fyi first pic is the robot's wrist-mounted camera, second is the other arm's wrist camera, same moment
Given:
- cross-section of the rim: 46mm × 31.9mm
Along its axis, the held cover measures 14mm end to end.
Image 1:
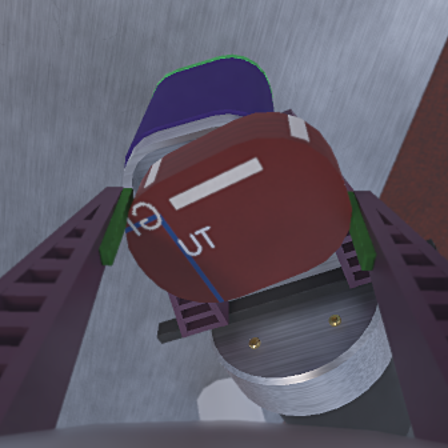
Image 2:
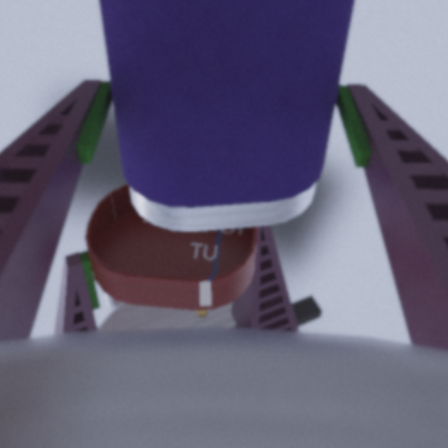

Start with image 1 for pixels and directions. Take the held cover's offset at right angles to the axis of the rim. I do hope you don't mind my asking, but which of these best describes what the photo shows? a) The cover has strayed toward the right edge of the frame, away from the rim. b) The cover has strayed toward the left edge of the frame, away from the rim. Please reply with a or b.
a
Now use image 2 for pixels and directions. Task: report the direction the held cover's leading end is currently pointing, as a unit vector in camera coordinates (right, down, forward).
[0.01, -0.78, -0.63]
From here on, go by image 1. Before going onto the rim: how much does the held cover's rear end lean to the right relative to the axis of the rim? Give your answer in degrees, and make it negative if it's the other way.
-1.0
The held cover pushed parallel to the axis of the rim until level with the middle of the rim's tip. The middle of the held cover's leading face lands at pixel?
(238, 152)
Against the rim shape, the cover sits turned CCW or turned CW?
CCW
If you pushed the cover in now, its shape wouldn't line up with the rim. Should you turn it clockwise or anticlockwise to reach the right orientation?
Turn it clockwise.
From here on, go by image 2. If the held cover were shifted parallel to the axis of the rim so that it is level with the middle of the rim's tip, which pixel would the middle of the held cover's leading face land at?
(168, 164)
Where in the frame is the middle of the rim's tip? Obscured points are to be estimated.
(222, 179)
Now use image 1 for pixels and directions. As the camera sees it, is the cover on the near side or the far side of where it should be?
the near side
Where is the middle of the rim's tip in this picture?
(200, 183)
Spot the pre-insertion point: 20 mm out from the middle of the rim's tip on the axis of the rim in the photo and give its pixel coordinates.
(194, 222)
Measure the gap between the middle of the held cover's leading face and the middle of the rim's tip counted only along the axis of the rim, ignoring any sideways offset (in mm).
23.6 mm
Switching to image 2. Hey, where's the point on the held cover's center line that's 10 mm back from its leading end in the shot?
(173, 247)
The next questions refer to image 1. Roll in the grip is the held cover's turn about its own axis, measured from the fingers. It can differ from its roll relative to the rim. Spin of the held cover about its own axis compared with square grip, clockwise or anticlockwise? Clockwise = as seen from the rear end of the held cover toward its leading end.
anticlockwise
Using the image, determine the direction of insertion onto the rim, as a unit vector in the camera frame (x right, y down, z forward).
[0.03, -0.56, 0.83]
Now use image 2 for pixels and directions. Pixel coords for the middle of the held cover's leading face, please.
(172, 225)
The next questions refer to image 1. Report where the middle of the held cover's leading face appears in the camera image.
(237, 196)
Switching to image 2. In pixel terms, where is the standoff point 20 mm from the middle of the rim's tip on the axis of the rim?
(221, 231)
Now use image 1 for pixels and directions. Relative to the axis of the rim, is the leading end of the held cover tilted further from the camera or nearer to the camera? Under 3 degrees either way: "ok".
ok
